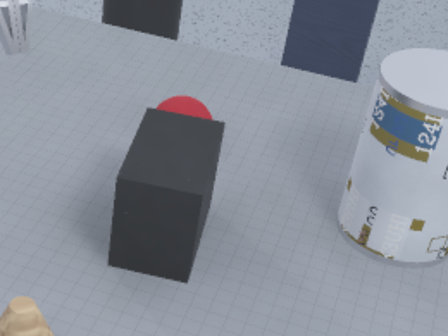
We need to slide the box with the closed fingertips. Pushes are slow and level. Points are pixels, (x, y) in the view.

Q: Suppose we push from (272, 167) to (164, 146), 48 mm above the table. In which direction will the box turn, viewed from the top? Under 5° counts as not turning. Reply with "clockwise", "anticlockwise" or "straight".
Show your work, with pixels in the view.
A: In the view, it goes mostly left.
The center of mass is at (167, 193). Projected to the push's height, it's at (170, 171).
The push's line passes above the center of mass.
Pushing left, above the center of mass, turns it counterclockwise.
Answer: anticlockwise
